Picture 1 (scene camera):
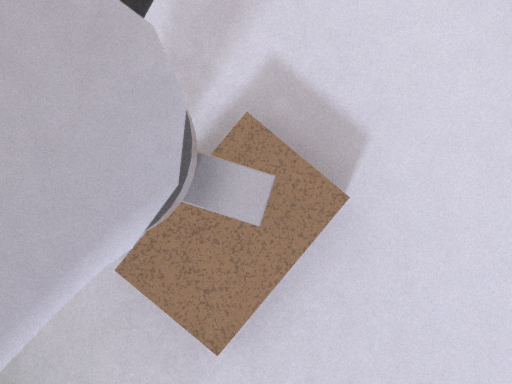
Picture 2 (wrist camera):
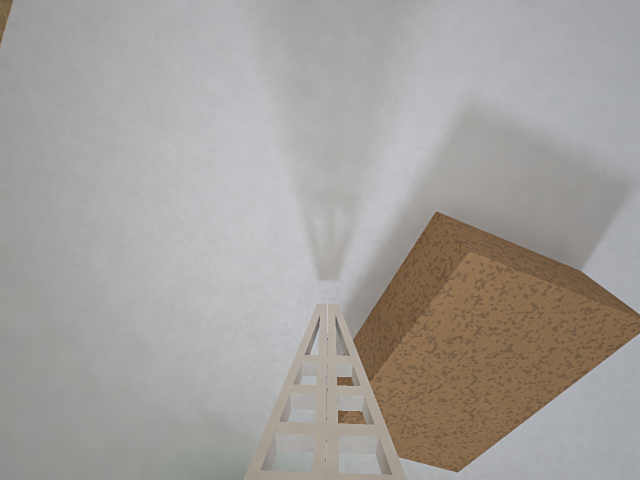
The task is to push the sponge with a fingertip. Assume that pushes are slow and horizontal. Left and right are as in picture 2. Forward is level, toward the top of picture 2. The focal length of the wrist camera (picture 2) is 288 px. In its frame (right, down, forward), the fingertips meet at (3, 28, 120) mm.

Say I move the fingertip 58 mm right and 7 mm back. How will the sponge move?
It slides, and turns clockwise by about 30° (seen from above).
